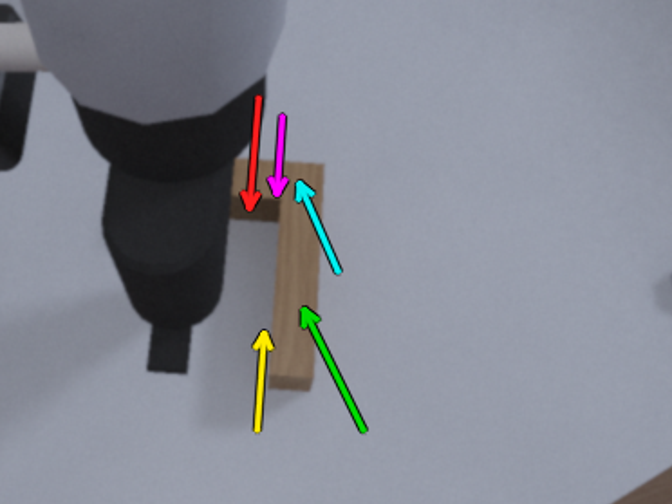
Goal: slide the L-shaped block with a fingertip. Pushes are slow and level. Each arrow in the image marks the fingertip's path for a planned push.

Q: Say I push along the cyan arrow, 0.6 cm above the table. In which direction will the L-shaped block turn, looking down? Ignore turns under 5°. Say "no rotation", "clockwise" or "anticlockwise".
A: anticlockwise
